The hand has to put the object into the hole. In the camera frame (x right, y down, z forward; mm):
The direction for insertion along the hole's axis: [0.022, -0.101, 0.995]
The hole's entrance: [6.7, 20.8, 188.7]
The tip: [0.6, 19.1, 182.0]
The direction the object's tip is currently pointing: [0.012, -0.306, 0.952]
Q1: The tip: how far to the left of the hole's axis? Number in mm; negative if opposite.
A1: 6.0
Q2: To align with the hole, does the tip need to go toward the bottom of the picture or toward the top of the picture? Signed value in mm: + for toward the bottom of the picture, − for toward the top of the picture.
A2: 2.4
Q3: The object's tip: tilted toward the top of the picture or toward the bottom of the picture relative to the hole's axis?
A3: up
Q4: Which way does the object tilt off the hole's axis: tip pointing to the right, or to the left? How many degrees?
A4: 1 deg left
